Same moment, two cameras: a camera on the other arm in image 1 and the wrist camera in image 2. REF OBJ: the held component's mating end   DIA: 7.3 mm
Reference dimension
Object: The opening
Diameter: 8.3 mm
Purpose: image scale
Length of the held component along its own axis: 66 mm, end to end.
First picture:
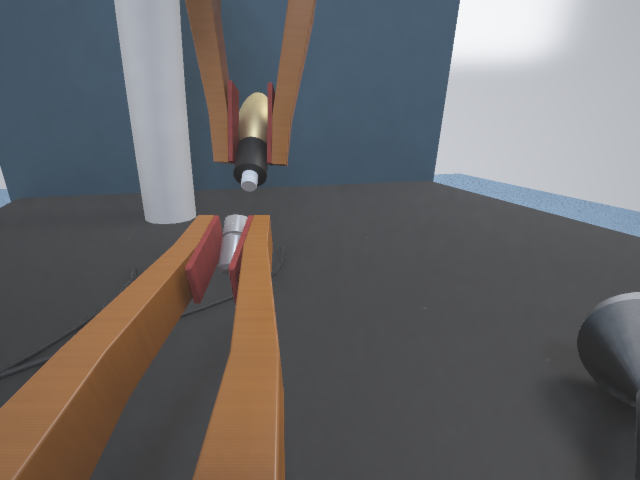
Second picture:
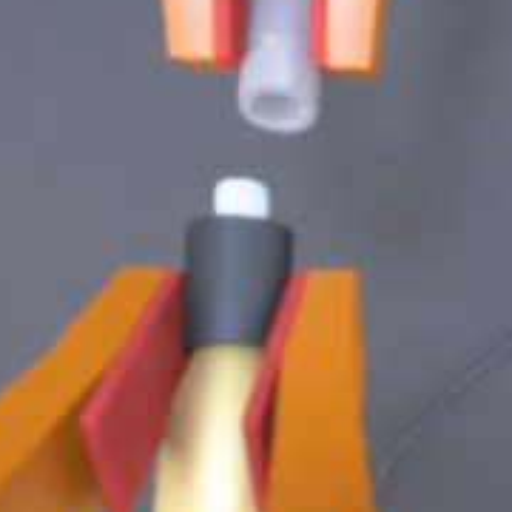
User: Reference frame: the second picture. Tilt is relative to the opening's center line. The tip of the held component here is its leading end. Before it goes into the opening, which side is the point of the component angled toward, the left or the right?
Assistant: It's angled toward the left.
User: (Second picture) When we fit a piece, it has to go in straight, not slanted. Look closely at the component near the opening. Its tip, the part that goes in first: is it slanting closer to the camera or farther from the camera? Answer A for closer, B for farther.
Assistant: A
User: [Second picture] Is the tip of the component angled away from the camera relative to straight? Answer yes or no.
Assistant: no
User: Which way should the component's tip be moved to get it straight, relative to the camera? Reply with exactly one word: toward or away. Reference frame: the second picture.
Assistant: away
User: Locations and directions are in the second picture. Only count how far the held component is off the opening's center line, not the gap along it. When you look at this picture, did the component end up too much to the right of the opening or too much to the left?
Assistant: left
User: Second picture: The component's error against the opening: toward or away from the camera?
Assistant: Toward
